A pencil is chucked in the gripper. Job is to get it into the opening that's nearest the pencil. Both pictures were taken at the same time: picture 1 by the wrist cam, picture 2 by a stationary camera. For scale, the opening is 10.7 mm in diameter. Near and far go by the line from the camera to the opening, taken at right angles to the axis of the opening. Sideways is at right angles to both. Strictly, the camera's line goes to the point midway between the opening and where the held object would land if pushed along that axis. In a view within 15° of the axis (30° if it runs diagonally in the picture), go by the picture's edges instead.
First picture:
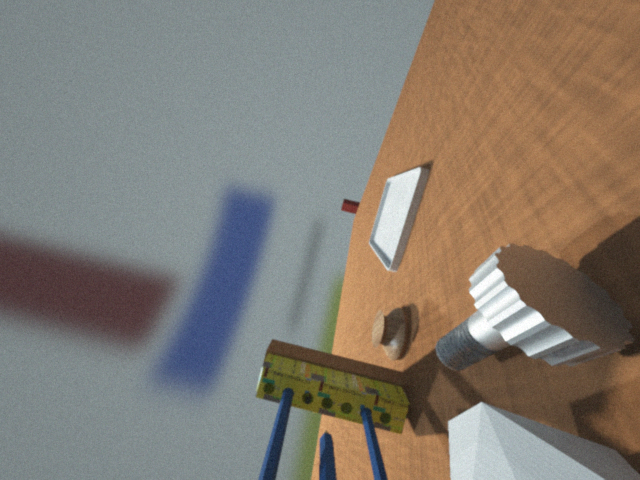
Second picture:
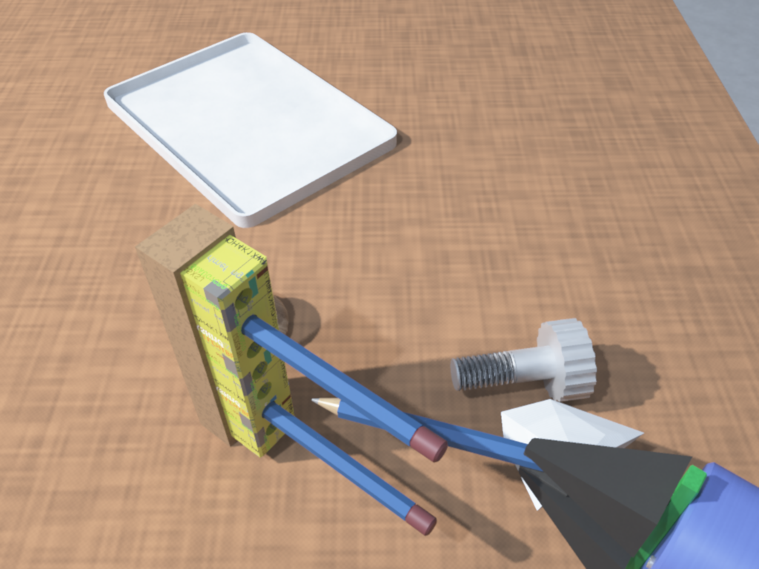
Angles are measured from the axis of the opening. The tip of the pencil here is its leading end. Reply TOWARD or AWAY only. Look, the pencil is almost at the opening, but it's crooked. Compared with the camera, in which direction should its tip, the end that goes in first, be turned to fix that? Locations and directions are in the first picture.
TOWARD

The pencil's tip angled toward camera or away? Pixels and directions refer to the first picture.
away

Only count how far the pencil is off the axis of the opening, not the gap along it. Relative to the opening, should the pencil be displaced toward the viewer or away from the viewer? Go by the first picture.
Away from the viewer

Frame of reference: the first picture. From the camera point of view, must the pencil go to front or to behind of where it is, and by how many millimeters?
To behind, 3 mm
